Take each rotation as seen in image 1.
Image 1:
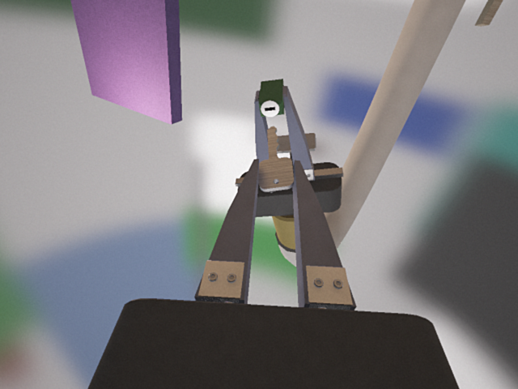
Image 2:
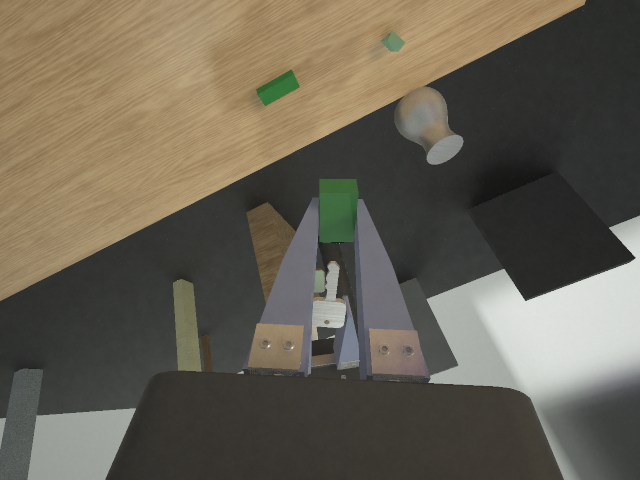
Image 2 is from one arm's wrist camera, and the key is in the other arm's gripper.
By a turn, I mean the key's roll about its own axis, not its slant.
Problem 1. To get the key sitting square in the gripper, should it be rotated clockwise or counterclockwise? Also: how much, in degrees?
Clockwise, 12°

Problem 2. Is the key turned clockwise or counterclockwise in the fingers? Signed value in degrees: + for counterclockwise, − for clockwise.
12

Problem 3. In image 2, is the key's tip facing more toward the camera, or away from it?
Toward
